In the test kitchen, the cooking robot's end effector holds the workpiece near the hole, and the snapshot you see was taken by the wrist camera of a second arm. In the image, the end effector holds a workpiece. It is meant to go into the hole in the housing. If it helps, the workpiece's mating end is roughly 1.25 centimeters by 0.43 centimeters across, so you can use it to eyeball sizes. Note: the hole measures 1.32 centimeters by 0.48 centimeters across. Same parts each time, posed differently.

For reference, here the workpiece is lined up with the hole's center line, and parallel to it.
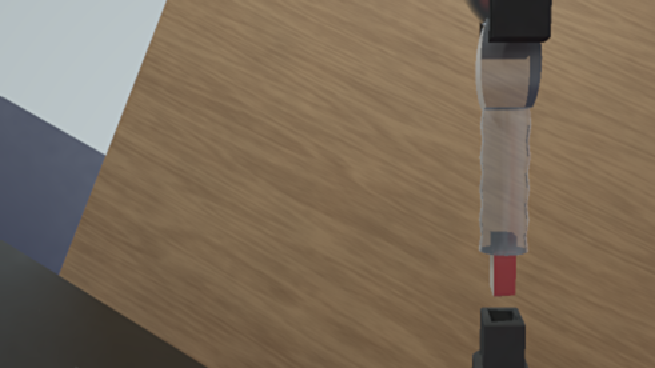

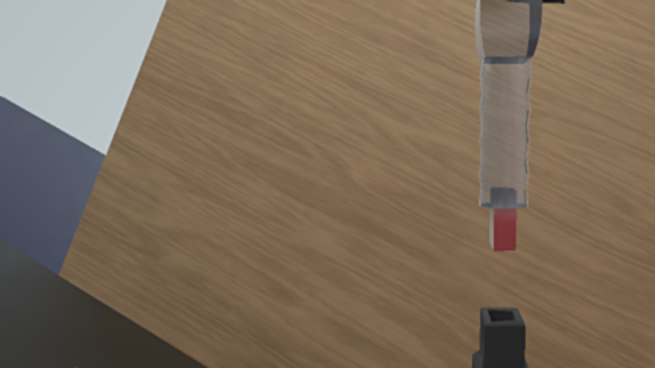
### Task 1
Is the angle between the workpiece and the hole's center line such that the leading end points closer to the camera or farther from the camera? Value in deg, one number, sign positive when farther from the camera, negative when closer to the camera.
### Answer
0

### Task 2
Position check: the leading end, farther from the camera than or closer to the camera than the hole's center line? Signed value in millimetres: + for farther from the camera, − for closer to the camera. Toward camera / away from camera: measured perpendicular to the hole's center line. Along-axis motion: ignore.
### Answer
0.2
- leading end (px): [502, 247]
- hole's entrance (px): [501, 314]
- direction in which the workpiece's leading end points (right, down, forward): [0.00, 0.97, 0.25]

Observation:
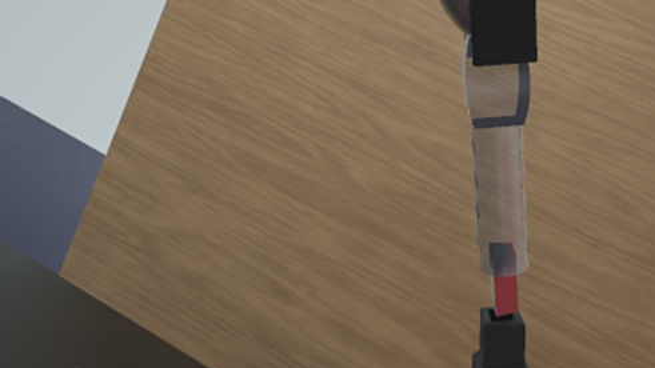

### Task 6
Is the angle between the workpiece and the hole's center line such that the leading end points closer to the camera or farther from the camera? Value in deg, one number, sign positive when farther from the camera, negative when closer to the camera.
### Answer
7

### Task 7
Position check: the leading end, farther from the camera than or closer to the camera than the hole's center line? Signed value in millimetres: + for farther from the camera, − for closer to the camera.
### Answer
-3.7
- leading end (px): [504, 305]
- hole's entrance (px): [501, 314]
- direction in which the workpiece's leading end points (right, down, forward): [0.07, 0.93, 0.36]

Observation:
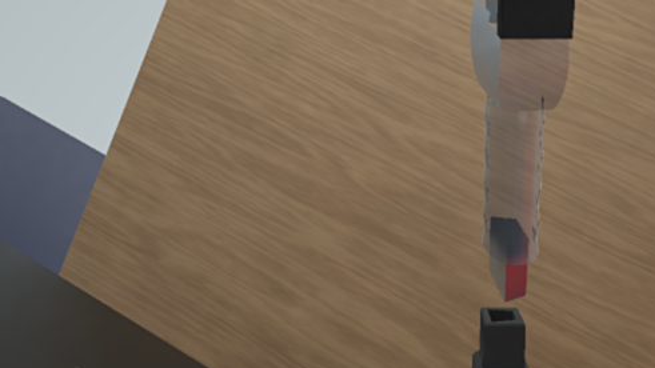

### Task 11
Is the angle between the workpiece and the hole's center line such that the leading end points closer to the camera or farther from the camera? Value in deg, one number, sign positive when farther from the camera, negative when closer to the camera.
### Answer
18

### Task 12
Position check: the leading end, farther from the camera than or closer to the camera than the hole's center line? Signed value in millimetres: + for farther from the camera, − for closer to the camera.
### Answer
-11.1
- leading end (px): [508, 286]
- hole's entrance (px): [501, 314]
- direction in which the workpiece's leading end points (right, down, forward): [0.01, 0.85, 0.53]

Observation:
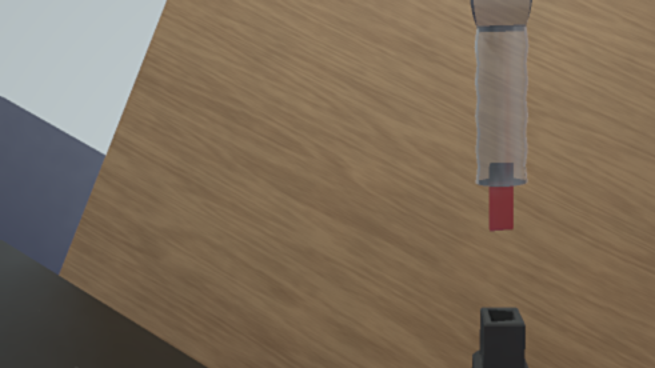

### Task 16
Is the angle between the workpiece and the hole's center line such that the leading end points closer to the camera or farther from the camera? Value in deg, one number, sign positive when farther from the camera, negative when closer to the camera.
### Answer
3

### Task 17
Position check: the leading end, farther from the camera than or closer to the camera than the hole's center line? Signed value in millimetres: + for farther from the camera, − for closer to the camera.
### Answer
-5.7
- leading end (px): [501, 226]
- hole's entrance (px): [501, 314]
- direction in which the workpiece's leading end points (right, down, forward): [0.02, 0.96, 0.29]

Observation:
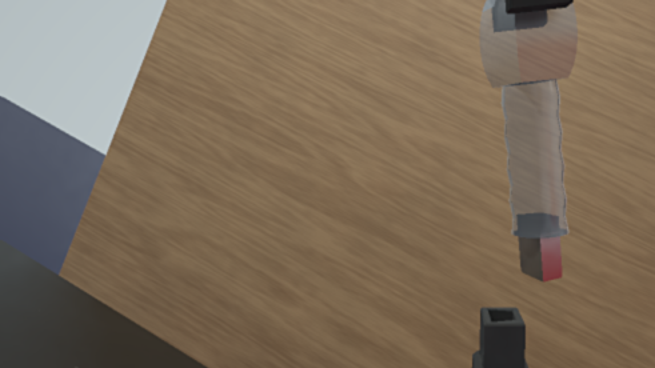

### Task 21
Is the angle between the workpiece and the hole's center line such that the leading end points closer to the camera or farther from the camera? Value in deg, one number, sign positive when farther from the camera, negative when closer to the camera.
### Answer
2

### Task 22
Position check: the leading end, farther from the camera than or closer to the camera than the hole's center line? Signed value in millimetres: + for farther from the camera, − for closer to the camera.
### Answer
-6.9
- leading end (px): [542, 275]
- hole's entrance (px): [501, 314]
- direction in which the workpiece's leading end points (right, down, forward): [0.10, 0.96, 0.27]
